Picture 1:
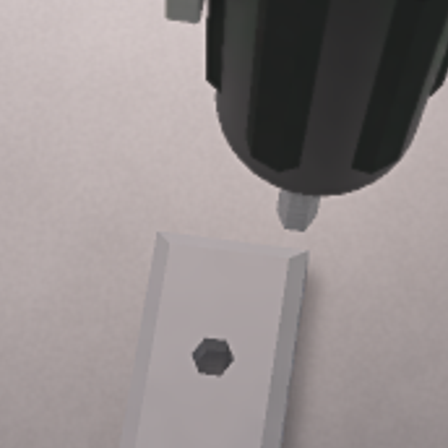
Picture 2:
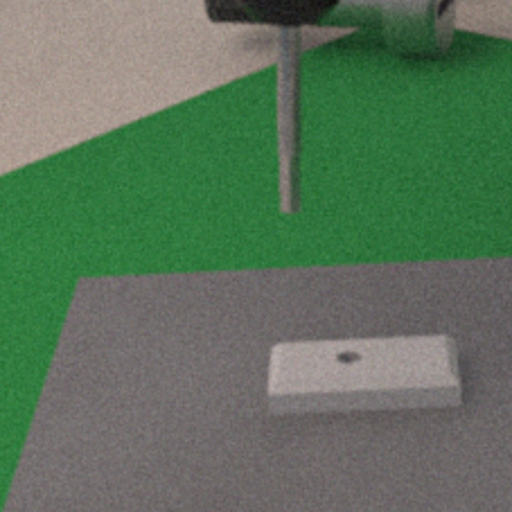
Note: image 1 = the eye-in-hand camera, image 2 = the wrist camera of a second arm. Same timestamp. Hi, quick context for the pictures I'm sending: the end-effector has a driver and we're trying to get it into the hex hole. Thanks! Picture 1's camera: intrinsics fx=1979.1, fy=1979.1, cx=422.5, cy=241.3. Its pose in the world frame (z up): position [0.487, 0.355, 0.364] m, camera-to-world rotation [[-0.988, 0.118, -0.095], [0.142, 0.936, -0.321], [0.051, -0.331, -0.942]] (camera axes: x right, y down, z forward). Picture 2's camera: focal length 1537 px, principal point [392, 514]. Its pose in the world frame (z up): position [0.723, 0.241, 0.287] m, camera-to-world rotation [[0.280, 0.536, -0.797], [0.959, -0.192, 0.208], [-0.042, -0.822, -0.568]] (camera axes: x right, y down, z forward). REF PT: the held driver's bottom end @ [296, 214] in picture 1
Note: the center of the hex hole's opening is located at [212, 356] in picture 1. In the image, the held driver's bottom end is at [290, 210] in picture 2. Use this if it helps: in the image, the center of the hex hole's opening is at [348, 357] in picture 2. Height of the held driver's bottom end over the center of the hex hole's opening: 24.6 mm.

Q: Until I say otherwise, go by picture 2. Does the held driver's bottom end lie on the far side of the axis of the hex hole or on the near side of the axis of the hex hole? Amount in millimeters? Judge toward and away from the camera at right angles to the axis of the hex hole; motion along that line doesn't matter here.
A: Far side, 8.5 mm

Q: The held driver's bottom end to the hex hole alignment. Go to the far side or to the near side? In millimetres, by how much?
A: Near side, 8.5 mm

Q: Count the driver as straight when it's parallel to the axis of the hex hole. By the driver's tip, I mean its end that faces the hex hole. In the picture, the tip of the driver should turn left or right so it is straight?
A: right

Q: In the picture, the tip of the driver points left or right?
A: left

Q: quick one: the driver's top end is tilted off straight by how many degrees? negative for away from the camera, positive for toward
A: -4°

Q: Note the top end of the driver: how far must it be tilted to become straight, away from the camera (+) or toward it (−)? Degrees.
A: -4°

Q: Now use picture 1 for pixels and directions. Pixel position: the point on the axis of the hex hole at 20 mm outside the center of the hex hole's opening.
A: [202, 300]

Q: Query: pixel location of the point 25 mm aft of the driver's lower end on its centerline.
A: [311, 135]

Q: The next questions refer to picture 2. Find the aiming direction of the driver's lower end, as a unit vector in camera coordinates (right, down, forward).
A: [-0.02, 0.86, 0.51]

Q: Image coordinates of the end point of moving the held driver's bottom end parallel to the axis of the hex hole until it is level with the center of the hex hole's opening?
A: [301, 338]

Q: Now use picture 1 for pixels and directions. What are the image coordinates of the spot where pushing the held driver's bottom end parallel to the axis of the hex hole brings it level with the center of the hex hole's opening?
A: [298, 291]

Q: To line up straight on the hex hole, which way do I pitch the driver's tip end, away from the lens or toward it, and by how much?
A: Toward the lens, 5°

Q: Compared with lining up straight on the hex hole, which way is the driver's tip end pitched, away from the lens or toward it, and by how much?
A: Away from the lens, 5°
